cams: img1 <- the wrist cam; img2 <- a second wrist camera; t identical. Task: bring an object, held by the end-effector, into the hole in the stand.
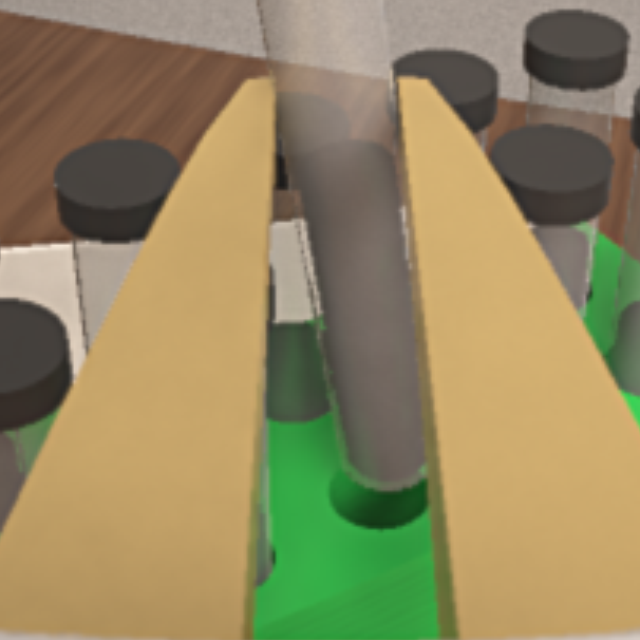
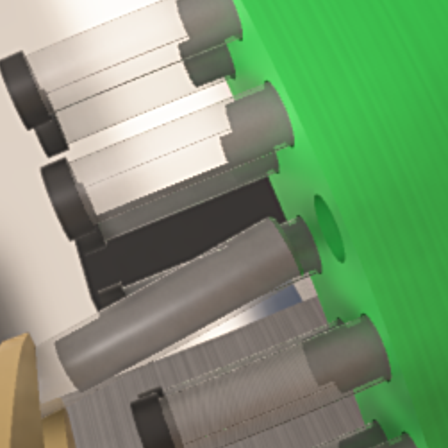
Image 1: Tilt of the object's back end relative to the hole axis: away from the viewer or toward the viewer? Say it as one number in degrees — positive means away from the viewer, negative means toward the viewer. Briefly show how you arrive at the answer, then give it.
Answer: If it were straight, the object would be seen about 44° from end-on
It's seen about 44° from end-on
Its back end leans 44 - 44 = 0°
Answer: 0

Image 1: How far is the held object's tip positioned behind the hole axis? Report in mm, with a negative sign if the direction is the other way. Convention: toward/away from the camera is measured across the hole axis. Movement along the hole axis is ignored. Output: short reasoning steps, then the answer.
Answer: Image 1: leading end at [390, 458], hole at [379, 492]
Image 2: leading end at [288, 246], hole at [329, 228]
Let g be the gap along the axis, d the offset away from image 1's camera, and s the offset to the right in image 1
s ≈ 1.4 mm
In image 1 it looks 5.1 mm out along the axis: 0.68 g + 0.73 d = 5.1
In image 2 it looks 9.4 mm out along the axis: 0.97 g + 0.2 d - 0.12 s = 9.4
Solving: g = 10.4 mm, d = -2.7 mm
Answer: -2.7

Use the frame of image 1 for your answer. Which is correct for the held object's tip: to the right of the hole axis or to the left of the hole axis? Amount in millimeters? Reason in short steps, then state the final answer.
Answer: Leading end at [390, 458], hole at [379, 492]
Gap along the axis ≈ 10.3 mm
Pushed straight in, it lands at [388, 505]
Its miss has a component of 9.5 px to the right
Scale that way ≈ 6.64 px/mm
Offset = 9.5 / 6.64 = 1.4 mm
Answer: 1.4 mm right

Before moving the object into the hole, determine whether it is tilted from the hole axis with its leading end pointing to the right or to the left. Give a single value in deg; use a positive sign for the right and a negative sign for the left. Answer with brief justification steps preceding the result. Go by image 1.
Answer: Leading end at [390, 458]
50 mm back along its center line: [348, 183]
If it were straight, that would be at [402, 178]
The difference has a component of 54.3 px to the left
At about 8.0 px/mm, that's 54.3 / 8.0 = 6.8 mm
Its back end leans asin(6.8 / 50) = 8° that way, so its leading end points to the right
Answer: 8
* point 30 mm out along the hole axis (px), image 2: [200, 281]
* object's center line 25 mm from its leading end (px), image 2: [183, 304]
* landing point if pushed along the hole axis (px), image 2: [332, 227]

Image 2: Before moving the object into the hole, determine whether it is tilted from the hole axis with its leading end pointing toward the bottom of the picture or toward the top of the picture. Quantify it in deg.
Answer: 7° up

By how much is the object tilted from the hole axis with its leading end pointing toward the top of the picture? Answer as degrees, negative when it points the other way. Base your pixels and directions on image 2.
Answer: 7
